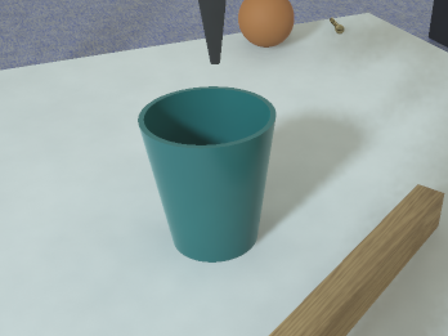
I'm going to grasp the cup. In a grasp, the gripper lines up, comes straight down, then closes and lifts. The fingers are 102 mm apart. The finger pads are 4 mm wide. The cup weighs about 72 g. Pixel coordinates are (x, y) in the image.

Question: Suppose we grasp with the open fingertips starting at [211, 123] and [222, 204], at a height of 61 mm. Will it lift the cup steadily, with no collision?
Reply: Yes
